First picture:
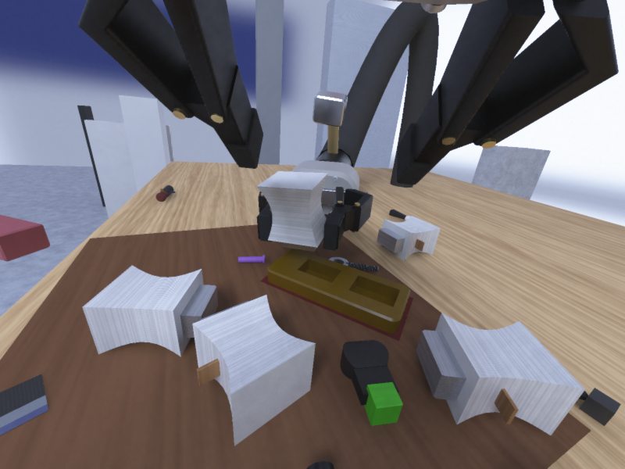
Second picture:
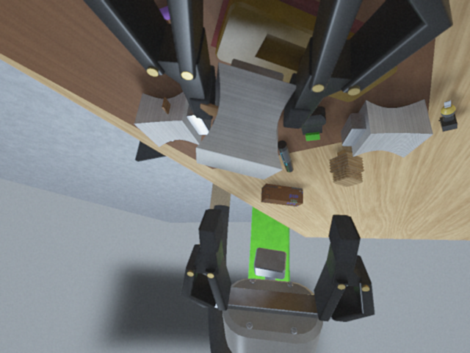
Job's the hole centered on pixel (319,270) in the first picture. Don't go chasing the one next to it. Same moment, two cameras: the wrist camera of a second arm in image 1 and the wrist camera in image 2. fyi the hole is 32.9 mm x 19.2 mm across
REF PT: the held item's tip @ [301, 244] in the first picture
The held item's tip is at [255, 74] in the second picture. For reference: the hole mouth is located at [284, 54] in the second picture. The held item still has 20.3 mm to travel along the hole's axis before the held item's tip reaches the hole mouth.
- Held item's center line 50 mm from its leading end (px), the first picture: [294, 187]
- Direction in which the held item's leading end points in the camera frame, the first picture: [0.09, 0.85, 0.52]
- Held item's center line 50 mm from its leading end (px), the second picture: [237, 154]
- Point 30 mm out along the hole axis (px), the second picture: [281, 96]
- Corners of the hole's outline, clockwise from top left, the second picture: [267, 33], [316, 52], [298, 72], [254, 56]
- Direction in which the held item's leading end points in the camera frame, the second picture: [0.21, -0.96, 0.19]
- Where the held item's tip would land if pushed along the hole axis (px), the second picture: [258, 45]
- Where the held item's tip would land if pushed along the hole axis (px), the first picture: [301, 264]
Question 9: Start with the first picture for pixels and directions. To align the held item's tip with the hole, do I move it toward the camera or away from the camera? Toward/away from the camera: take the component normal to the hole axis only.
Toward
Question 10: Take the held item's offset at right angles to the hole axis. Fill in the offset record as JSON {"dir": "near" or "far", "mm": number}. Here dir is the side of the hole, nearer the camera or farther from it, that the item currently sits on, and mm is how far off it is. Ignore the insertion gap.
{"dir": "far", "mm": 8.0}
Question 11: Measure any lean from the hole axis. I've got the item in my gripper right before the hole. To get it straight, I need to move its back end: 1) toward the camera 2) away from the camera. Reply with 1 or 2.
2
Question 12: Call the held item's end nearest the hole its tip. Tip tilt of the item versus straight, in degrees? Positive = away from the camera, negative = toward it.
+3°
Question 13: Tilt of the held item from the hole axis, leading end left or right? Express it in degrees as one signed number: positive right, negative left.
7
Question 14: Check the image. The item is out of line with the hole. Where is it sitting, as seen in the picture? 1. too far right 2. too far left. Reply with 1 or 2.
2
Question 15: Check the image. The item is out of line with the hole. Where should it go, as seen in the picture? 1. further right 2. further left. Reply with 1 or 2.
1
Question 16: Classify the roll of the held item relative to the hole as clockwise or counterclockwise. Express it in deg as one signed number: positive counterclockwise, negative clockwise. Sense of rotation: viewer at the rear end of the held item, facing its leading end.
8
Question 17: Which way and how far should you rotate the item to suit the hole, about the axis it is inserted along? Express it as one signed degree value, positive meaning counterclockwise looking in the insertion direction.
-8°
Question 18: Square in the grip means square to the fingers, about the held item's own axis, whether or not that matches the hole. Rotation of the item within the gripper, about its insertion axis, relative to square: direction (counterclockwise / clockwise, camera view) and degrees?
clockwise, 9°
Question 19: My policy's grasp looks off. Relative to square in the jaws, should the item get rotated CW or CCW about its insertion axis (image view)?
CCW
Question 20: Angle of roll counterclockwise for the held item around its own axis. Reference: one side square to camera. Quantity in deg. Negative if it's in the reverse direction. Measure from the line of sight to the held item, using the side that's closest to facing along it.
-27
